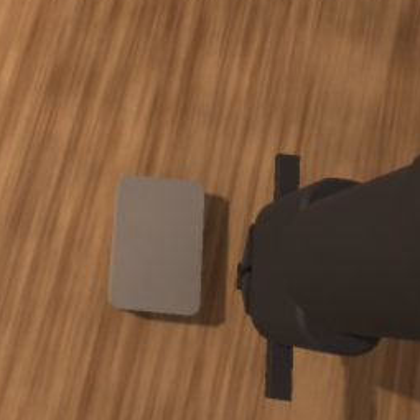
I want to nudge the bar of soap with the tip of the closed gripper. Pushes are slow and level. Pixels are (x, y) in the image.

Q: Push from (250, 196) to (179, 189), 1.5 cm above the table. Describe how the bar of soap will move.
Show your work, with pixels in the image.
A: In the image, it goes mostly left.
The center of mass is at (155, 245).
The push's line passes above the center of mass.
Pushing left, above the center of mass, turns it counterclockwise.
Answer: It slides, and turns counterclockwise by about 15° (seen from above).
